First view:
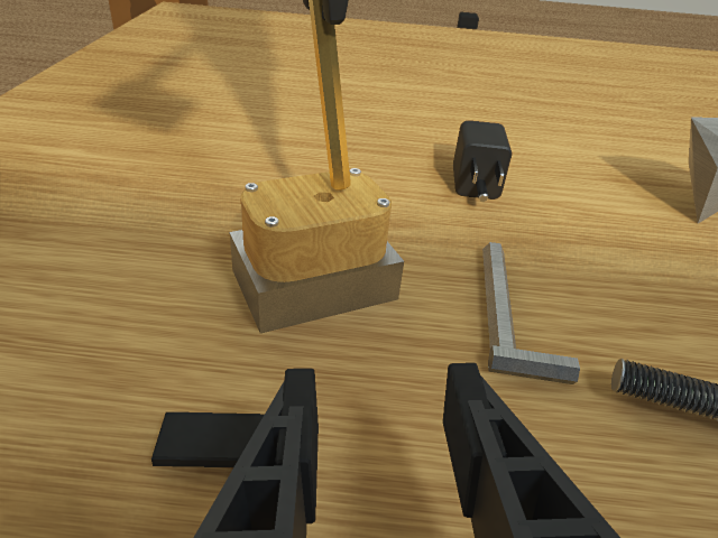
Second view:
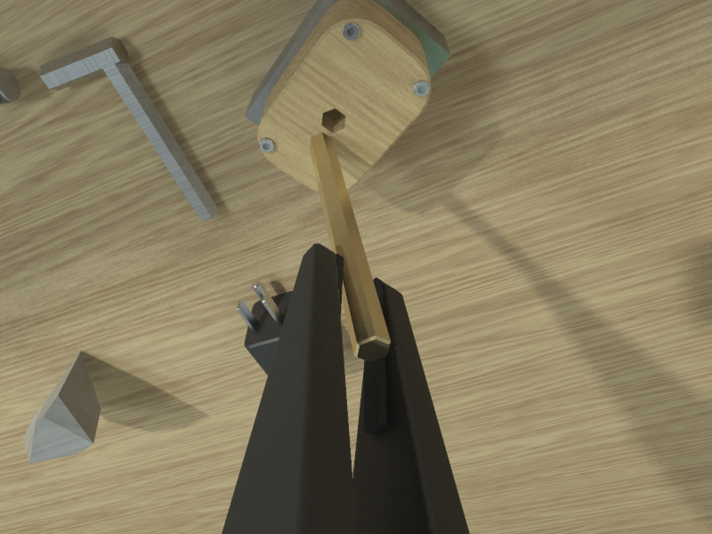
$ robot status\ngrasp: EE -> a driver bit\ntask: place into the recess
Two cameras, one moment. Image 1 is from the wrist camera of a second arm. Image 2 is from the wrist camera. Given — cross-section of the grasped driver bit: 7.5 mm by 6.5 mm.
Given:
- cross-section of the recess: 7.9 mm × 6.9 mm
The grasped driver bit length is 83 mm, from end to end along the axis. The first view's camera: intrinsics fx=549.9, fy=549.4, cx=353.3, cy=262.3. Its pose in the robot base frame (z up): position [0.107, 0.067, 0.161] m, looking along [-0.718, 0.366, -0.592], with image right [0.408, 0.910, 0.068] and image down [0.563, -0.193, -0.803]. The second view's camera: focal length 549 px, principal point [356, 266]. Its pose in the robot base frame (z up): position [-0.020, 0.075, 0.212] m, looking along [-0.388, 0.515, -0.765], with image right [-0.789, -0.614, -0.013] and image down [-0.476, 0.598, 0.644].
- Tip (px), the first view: [341, 186]
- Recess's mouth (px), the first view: [323, 197]
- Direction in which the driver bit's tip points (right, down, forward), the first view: [0.09, 0.85, 0.52]
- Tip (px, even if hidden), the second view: [320, 142]
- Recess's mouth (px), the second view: [333, 120]
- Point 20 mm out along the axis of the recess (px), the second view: [330, 153]
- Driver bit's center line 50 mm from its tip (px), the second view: [346, 244]
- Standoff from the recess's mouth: 3.0 mm
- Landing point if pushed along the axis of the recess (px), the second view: [321, 138]
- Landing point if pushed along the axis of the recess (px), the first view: [340, 193]
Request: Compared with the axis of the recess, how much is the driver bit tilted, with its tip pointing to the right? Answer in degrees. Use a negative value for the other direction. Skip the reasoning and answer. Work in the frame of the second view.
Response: -10
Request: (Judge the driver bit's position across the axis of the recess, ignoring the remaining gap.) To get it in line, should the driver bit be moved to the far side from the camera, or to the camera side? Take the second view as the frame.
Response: To the camera side, 6.2 mm.
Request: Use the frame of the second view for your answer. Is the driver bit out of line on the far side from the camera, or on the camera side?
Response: On the far side from the camera, 6.2 mm.
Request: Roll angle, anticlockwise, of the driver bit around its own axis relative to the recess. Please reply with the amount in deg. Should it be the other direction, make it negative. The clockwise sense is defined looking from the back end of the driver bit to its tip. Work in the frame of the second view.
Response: 0
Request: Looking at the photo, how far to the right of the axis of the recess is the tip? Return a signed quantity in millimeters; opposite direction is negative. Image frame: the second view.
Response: -3.1
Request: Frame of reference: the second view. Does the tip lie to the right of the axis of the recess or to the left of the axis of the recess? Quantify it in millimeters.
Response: Left, 3.1 mm
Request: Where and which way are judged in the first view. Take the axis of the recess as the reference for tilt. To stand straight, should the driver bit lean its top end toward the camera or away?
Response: toward
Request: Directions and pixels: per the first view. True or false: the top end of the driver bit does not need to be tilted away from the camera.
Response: True
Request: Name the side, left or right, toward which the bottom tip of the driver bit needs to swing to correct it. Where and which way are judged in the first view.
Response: left
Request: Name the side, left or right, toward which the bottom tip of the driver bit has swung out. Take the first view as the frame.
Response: right
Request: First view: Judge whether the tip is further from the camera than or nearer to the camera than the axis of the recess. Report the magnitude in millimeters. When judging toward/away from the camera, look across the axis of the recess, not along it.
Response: Further, 3.1 mm
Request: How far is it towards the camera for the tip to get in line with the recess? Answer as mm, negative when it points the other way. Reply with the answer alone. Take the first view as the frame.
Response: 3.1
